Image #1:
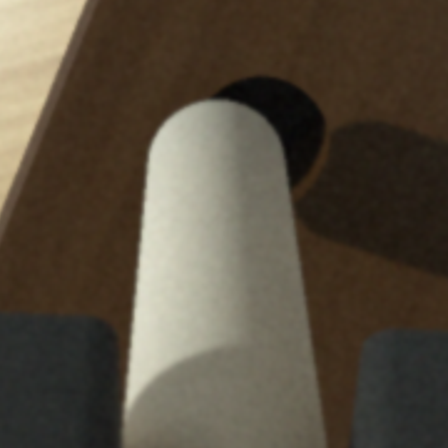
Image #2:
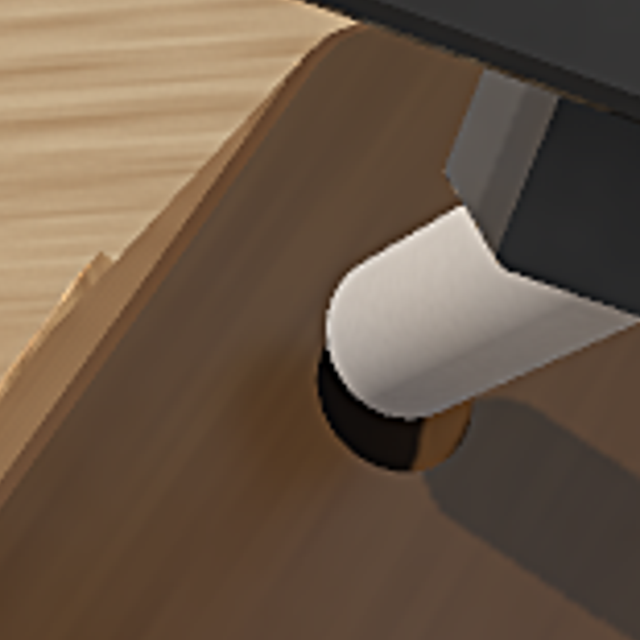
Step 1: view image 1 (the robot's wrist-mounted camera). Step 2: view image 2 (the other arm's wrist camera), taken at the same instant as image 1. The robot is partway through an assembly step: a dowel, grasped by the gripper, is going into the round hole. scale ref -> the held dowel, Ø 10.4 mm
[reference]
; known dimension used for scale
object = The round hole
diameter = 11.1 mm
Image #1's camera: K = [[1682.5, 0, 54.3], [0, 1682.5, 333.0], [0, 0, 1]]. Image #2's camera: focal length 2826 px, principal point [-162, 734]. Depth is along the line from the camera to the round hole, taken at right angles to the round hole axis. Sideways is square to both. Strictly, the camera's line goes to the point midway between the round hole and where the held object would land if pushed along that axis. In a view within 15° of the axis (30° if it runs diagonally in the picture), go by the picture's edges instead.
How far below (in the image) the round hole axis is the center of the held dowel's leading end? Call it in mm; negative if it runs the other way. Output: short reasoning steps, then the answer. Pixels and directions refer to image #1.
Tip at [216, 165], round hole at [260, 144]
Gap along the axis ≈ 7.9 mm
Pushed straight in, it lands at [218, 147]
Its miss has a component of 3.6 px toward the bottom of the picture
Scale that way ≈ 12.19 px/mm
Offset = 3.6 / 12.19 = 0.3 mm
Answer: 0.3
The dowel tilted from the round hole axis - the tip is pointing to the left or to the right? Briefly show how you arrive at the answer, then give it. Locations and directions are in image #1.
Tip at [216, 165]
30 mm back along its center line: [220, 318]
If it were straight, that would be at [203, 260]
The difference has a component of 18.2 px to the right
At about 16.64 px/mm, that's 18.2 / 16.64 = 1.1 mm
Its rear end leans asin(1.1 / 30) = 2° that way, so its tip points to the left
Answer: Left
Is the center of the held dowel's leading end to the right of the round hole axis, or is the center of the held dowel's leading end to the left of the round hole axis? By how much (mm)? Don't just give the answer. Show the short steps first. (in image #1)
Tip at [216, 165], round hole at [260, 144]
Gap along the axis ≈ 7.9 mm
Pushed straight in, it lands at [218, 147]
Its miss has a component of 41.2 px to the left
Scale that way ≈ 12.38 px/mm
Offset = 41.2 / 12.38 = 3.3 mm
Answer: 3.3 mm left
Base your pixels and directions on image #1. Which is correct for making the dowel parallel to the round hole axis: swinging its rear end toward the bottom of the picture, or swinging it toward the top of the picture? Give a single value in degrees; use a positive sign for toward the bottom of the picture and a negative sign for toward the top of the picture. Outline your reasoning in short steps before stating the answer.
Tip at [216, 165]
30 mm back along its center line: [220, 318]
If it were straight, that would be at [203, 260]
The difference has a component of 58.7 px toward the bottom of the picture
At about 16.01 px/mm, that's 58.7 / 16.01 = 3.7 mm
Its rear end leans asin(3.7 / 30) = 7° that way, so its tip points toward the top of the picture
Answer: -7
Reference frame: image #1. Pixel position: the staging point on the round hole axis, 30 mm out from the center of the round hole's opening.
[259, 227]
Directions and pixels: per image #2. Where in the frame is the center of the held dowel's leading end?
[403, 336]
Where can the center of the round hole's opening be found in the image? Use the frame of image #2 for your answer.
[395, 391]
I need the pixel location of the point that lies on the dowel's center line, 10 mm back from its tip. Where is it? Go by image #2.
[481, 295]
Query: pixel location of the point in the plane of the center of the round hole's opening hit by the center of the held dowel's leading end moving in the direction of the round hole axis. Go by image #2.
[348, 380]
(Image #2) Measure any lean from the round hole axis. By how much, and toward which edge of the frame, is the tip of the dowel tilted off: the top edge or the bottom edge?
6° toward the top edge
